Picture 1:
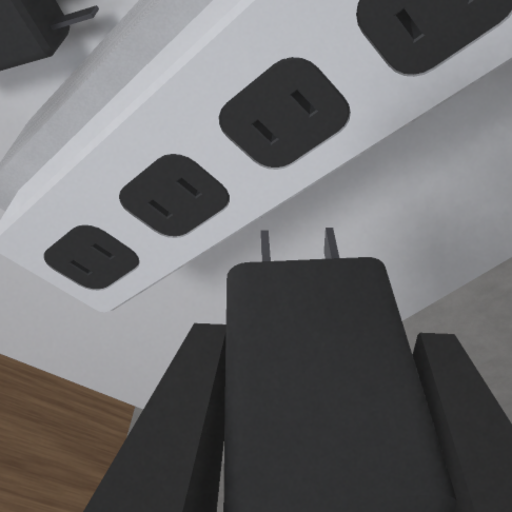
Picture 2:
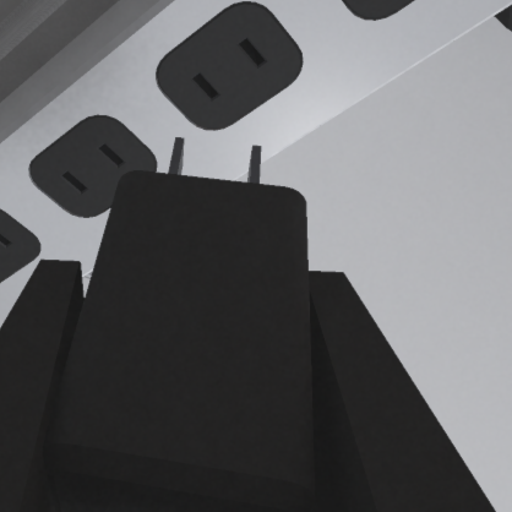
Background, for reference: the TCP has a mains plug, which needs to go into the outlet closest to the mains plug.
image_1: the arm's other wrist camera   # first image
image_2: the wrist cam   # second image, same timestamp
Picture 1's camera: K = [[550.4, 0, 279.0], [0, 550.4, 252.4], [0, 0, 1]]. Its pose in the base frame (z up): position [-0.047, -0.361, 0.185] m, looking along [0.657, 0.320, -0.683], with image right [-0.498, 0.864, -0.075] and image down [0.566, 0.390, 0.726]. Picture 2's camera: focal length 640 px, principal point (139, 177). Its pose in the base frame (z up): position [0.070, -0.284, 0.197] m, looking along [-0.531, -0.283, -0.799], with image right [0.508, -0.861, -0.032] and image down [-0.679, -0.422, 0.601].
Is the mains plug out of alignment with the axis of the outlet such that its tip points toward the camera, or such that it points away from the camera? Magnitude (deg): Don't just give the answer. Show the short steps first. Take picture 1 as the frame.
If it were straight, the mains plug would be seen about 45° from end-on
It's seen about 40° from end-on
Its tail end leans 45 - 40 = 5° toward the camera, so its tip points away from the camera
Answer: Away, 5 degrees
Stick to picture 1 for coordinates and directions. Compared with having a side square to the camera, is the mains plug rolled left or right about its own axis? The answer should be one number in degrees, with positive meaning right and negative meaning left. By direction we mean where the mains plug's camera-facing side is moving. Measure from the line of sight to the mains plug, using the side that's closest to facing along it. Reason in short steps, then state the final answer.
Across its tip, its midline runs from (261, 241) to (331, 238)
Square to the camera, that would run from (261, 244) to (331, 235)
So it's rolled about 7° right
Answer: 7
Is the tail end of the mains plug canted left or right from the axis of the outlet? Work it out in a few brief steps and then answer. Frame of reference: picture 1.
Tip at (296, 239)
50 mm back along its center line: (329, 482)
If it were straight, that would be at (276, 497)
The difference has a component of 48.4 px right
At about 7.42 px/mm, that's 48.4 / 7.42 = 6.5 mm
Its tail end leans asin(6.5 / 50) = 7° that way, so its tip points left
Answer: Right
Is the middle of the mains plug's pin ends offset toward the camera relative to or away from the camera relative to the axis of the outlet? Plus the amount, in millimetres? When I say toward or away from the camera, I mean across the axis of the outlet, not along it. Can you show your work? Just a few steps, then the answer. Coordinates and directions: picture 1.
Picture 1: tip at (296, 239), outlet at (283, 118)
Picture 2: tip at (216, 154), outlet at (228, 70)
Let g be the gap along the axis, d the offset away from picture 1's camera, and s the offset to the right in picture 1
s ≈ 5.5 mm
In picture 1 it looks 23.1 mm out along the axis: 0.55 g + 0.84 d - 0.03 s = 23.1
In picture 2 it looks 13.5 mm out along the axis: 0.47 g - 0.84 d - 0.27 s = 13.5
Solving: g = 37.5 mm, d = 3.1 mm
Answer: Away, 3.1 mm
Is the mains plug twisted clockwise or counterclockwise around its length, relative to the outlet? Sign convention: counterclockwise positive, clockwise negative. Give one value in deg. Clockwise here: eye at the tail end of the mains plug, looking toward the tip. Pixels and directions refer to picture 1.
-42
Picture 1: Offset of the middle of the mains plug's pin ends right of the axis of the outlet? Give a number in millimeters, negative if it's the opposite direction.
5.5
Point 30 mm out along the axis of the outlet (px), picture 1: (273, 200)
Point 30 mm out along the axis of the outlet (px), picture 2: (241, 147)
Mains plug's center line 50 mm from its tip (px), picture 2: (180, 439)
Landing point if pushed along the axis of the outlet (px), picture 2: (205, 54)
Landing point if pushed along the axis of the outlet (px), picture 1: (304, 131)
